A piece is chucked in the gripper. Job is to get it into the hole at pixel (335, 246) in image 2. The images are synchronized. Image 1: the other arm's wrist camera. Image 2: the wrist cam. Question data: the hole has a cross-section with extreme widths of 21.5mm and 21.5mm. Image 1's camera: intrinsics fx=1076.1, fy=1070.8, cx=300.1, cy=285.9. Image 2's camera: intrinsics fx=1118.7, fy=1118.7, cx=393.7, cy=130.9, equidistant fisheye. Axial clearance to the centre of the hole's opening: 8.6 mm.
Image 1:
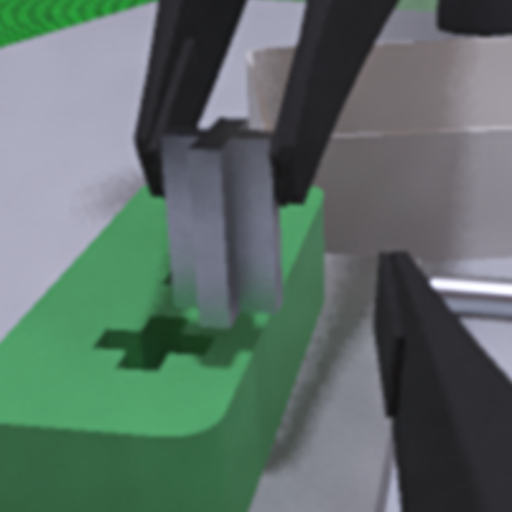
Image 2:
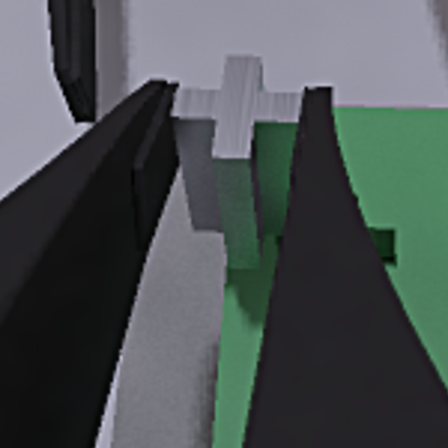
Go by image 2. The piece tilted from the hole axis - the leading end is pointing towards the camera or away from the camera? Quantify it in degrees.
0 degrees

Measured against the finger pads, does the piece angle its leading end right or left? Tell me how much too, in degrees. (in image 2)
0 degrees

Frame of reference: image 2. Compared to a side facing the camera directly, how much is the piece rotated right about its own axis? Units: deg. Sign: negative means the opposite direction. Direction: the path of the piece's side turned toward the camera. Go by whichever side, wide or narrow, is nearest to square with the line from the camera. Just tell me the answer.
-11

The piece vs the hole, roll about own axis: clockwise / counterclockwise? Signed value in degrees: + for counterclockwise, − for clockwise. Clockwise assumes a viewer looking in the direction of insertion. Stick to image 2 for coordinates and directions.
-2

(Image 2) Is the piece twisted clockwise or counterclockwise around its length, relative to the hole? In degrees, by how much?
clockwise, 2 degrees
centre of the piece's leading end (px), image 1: (228, 304)
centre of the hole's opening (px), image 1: (154, 342)
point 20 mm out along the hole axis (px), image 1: (145, 242)
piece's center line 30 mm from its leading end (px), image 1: (220, 144)
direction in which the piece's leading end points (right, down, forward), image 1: [0.02, 0.91, 0.42]
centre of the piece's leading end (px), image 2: (249, 220)
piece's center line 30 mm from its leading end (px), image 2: (238, 113)
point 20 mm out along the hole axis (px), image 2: (335, 183)
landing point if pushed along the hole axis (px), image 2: (252, 246)
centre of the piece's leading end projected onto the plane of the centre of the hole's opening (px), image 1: (231, 346)
